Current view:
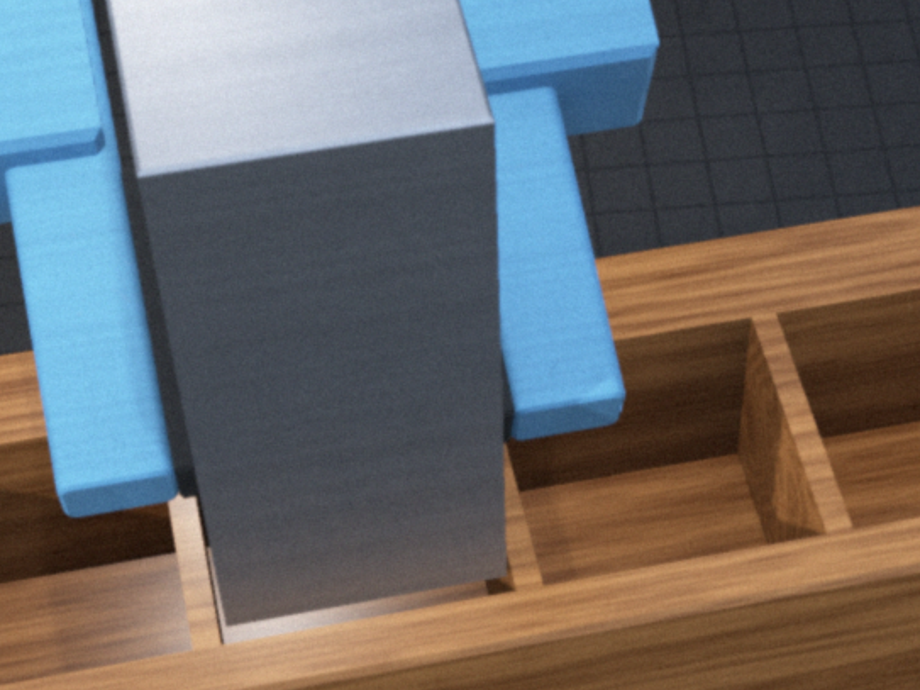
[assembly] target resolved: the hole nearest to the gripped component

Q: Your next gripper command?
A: It's lined up and straight, so push it straight in.
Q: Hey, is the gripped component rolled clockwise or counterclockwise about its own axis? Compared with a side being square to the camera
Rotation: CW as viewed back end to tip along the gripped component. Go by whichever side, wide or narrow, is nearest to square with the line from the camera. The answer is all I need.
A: counterclockwise
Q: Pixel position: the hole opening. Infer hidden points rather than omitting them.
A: (344, 500)
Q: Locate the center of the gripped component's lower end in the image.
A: (343, 491)
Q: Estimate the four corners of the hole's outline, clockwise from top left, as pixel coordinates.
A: (180, 413), (458, 366), (516, 591), (221, 645)
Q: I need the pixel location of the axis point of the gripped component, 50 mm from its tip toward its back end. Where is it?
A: (307, 178)
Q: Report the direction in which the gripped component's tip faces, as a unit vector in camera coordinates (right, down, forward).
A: [-0.02, 0.57, 0.82]
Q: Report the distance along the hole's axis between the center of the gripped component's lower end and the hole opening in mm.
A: 2 mm
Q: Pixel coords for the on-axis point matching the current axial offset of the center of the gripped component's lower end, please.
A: (343, 491)
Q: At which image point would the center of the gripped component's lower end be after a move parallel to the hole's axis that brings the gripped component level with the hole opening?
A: (344, 500)
